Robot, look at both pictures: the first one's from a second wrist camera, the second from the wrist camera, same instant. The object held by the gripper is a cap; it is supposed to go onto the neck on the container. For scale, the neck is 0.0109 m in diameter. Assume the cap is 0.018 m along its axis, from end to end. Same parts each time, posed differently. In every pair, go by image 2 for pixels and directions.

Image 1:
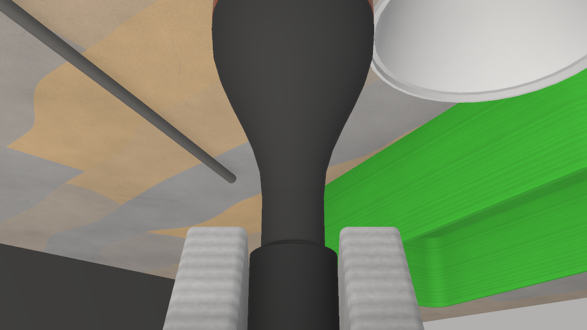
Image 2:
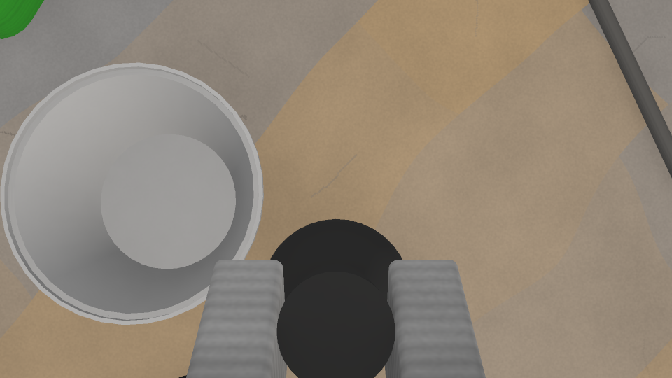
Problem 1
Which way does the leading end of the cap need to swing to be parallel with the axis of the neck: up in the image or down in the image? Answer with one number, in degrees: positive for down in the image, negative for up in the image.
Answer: 0

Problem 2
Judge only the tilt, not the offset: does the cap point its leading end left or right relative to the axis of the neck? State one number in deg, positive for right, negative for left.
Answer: 0

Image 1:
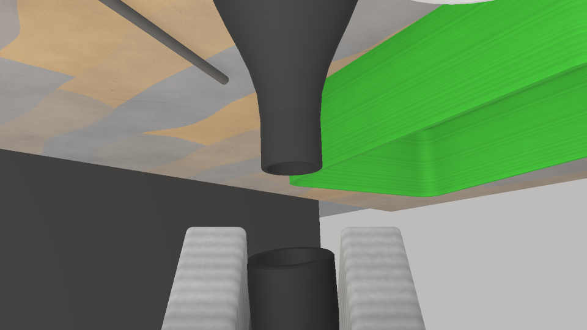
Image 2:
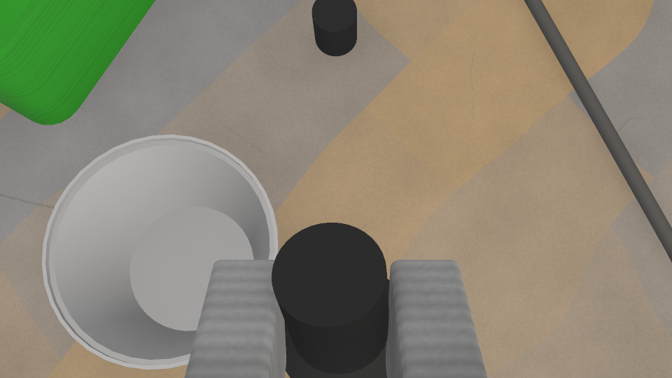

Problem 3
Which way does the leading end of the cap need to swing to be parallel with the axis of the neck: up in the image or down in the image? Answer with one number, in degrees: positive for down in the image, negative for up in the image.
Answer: -18

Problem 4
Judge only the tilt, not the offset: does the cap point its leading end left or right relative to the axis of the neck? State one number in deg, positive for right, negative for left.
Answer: 3
